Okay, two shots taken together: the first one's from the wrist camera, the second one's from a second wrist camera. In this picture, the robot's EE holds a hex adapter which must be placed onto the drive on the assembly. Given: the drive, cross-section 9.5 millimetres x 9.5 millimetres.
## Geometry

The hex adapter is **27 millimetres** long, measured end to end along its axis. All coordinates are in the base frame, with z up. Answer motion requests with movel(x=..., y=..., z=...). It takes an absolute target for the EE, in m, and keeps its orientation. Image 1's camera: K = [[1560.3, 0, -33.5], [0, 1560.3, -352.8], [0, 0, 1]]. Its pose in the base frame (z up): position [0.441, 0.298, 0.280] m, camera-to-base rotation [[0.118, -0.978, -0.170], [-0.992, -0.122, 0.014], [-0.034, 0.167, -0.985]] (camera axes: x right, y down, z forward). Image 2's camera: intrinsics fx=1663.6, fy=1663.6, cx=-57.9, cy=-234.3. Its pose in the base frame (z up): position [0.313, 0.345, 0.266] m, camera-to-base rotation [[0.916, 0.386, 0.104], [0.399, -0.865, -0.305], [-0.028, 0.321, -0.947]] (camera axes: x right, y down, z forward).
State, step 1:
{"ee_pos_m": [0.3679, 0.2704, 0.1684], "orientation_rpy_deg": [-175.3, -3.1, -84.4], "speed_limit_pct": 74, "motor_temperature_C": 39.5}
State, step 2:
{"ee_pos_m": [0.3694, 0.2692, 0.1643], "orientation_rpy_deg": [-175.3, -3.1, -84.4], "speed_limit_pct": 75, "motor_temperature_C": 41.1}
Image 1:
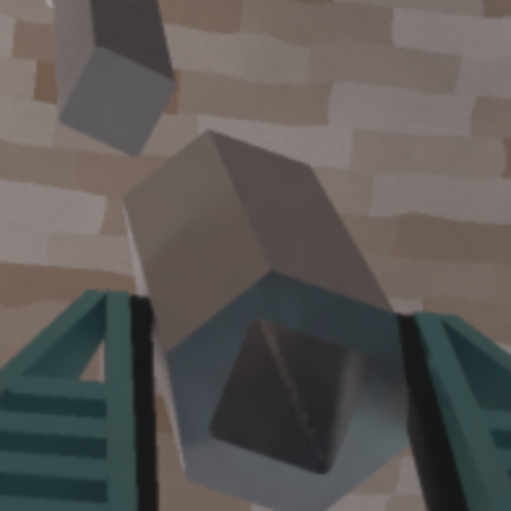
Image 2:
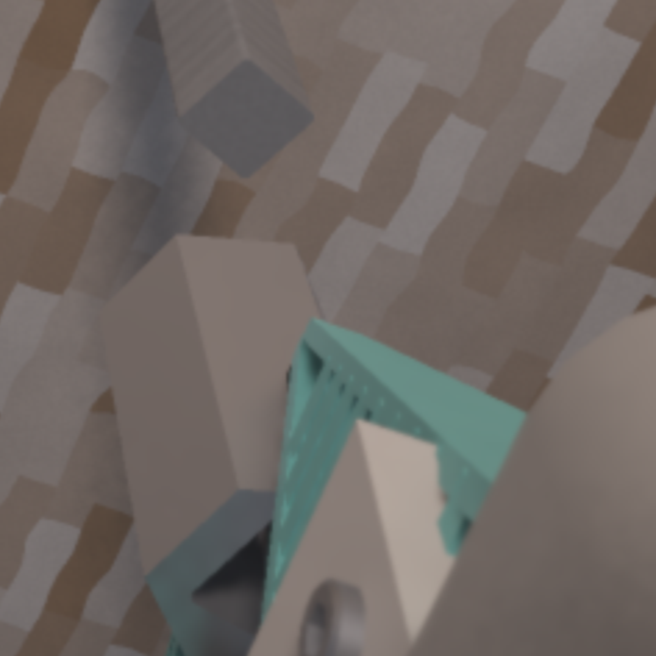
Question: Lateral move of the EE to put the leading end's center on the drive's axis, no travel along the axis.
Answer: movel(x=0.3712, y=0.2780, z=0.1643)
